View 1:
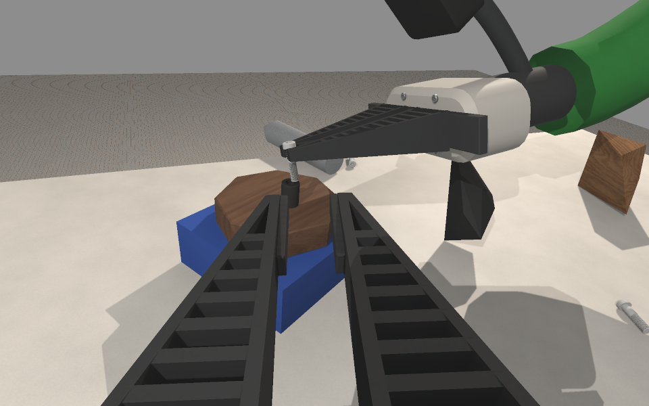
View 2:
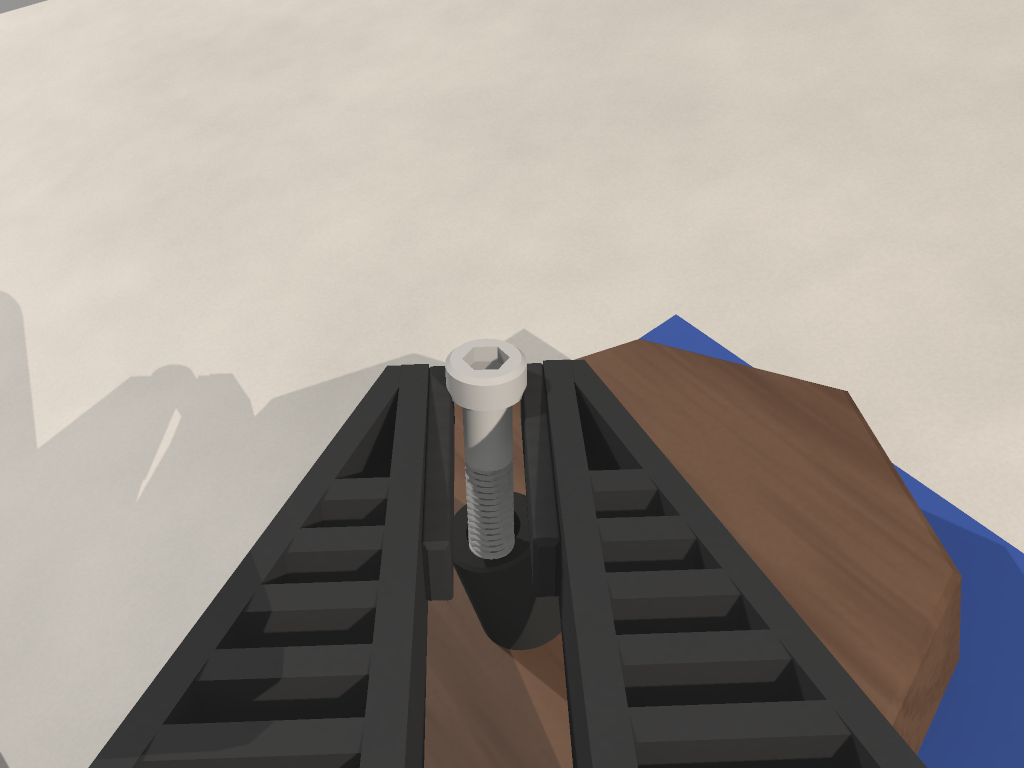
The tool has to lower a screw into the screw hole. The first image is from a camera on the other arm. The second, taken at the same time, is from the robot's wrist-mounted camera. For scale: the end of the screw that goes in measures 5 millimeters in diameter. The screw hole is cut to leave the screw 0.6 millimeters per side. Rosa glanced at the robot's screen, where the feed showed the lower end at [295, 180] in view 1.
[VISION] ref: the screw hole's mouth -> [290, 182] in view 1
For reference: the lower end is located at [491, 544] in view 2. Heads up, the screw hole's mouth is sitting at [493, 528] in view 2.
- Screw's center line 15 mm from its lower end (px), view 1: [291, 156]
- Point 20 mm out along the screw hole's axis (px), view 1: [292, 151]
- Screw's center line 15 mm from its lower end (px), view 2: [488, 432]
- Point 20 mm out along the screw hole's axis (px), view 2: [439, 400]
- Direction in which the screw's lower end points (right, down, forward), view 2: [0.01, 0.82, 0.57]
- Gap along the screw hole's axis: 0.8 mm
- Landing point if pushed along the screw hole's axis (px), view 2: [493, 548]
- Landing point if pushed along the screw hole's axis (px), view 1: [295, 181]
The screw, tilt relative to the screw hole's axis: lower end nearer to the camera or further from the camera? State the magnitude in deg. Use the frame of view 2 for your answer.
Nearer, 4 degrees
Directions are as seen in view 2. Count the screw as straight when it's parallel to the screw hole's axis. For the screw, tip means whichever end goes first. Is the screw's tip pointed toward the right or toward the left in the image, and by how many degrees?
Toward the left, 15°
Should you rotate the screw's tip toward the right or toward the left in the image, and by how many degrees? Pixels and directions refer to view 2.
Toward the right, 15°
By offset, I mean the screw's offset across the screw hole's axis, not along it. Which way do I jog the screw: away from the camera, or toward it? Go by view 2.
away
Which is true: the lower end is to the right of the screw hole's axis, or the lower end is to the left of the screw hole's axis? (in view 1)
Right
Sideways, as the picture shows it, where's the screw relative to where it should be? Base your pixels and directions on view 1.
Too far right
